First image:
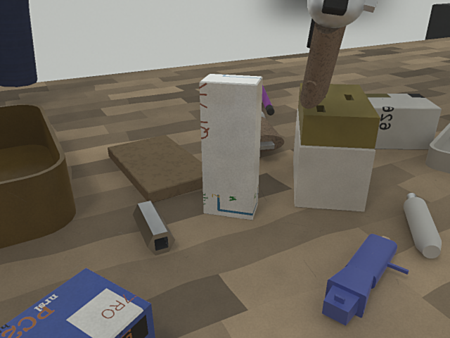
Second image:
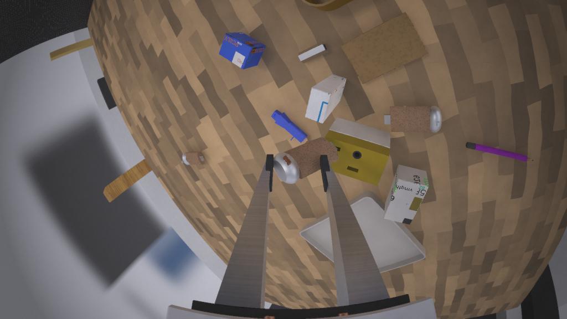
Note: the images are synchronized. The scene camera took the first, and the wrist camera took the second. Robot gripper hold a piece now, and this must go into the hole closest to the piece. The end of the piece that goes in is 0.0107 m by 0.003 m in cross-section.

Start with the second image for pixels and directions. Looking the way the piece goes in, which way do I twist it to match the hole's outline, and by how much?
Counterclockwise, 18°

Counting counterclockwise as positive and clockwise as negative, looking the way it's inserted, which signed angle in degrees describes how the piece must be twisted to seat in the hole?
18°

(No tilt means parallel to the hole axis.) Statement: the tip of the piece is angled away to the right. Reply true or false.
true

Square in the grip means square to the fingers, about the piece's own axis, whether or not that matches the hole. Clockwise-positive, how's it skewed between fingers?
+19°

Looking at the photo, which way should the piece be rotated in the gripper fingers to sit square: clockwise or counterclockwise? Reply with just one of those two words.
counterclockwise

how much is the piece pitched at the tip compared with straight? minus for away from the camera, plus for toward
+11°

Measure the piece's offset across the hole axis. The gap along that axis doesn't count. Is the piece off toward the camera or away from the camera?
toward the camera
